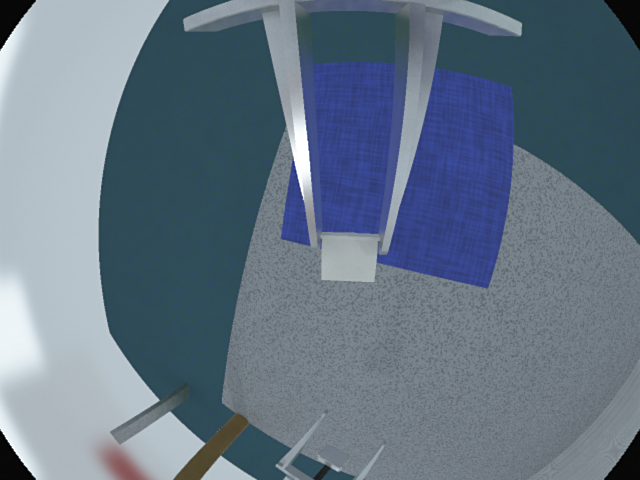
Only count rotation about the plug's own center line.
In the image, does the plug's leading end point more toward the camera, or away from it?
Away
